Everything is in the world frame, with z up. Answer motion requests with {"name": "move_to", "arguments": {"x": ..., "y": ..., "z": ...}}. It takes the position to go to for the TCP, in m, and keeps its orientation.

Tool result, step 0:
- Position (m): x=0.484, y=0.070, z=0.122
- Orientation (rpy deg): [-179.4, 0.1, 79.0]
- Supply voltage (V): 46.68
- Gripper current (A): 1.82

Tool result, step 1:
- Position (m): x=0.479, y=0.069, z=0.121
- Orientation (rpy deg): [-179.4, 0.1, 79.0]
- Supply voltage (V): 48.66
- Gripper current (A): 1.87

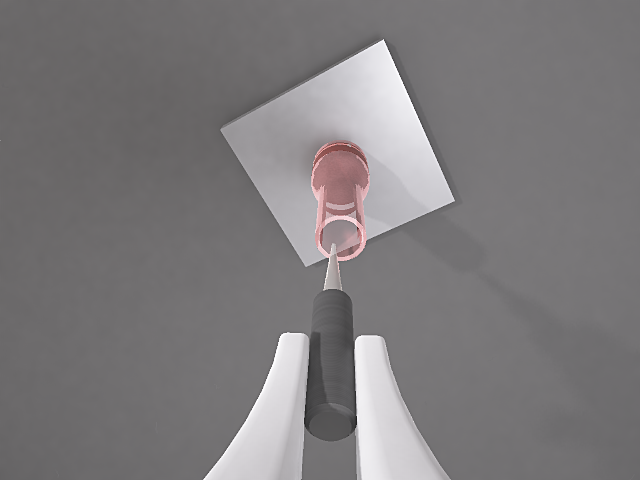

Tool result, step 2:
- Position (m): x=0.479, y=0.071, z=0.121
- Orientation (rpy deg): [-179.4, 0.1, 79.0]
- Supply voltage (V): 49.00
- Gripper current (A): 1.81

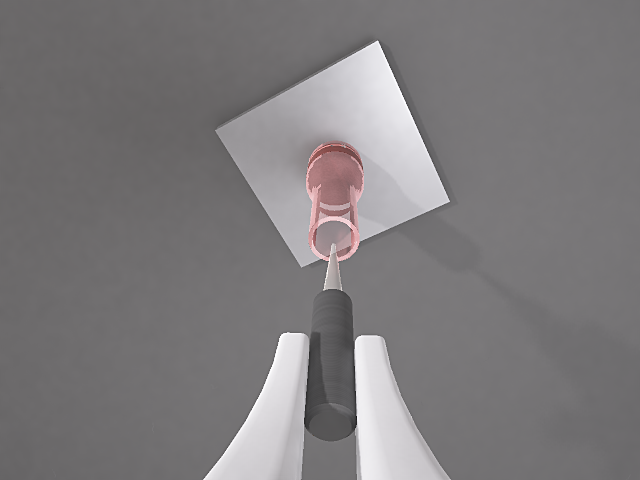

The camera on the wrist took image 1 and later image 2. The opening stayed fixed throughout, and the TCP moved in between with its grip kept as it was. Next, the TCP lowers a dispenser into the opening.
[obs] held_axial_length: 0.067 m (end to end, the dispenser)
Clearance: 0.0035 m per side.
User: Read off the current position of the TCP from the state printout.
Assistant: x=0.479, y=0.071, z=0.121

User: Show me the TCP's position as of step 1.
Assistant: x=0.479, y=0.069, z=0.121

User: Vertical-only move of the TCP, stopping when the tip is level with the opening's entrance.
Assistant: {"name": "move_to", "arguments": {"x": 0.479, "y": 0.071, "z": 0.119}}
